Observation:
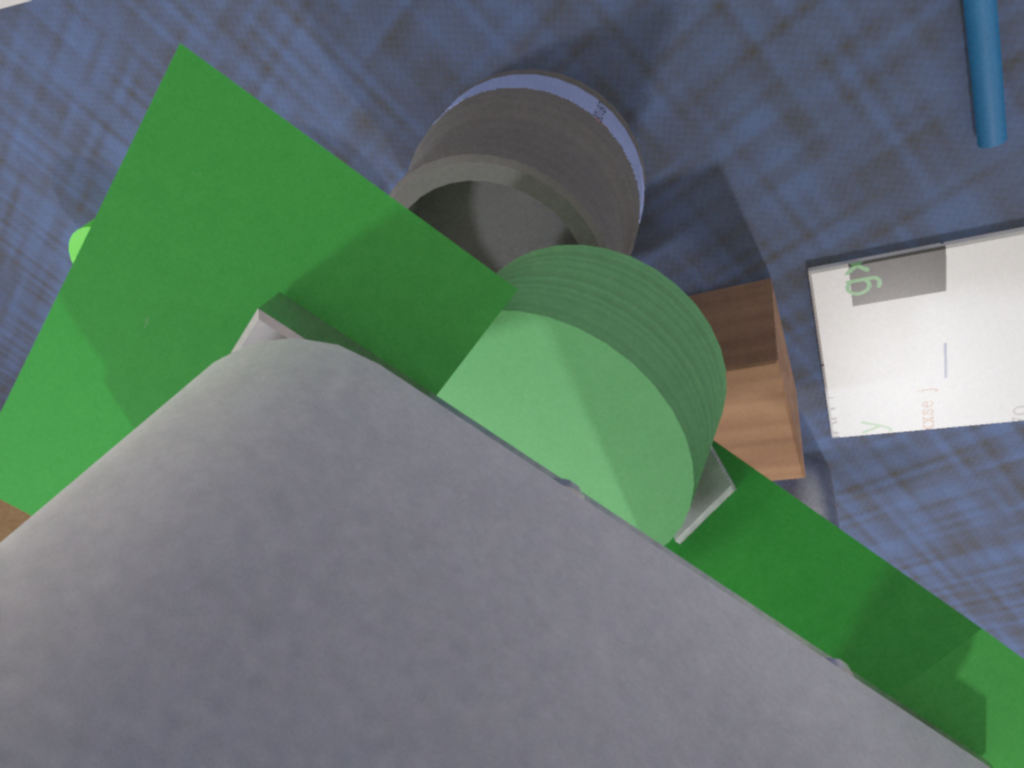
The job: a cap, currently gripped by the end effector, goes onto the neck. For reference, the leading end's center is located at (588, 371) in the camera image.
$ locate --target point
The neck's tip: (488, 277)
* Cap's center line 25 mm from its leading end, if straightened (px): (567, 459)
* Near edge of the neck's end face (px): (517, 170)
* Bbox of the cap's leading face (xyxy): [471, 244, 726, 476]
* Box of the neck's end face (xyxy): [376, 162, 605, 369]
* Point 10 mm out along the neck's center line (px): (474, 304)
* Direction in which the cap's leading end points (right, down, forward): [0.43, -0.52, 0.74]
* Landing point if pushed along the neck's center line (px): (593, 353)

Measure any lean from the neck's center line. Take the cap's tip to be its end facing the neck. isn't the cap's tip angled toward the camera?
no
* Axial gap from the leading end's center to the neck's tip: 6.2 mm

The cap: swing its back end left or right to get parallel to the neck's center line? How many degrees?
Right, 12.5 deg

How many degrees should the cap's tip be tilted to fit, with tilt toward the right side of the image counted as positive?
-12.5°
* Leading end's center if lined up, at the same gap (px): (479, 293)

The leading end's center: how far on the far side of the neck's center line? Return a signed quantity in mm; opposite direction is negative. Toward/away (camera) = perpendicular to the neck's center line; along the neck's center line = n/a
9.2
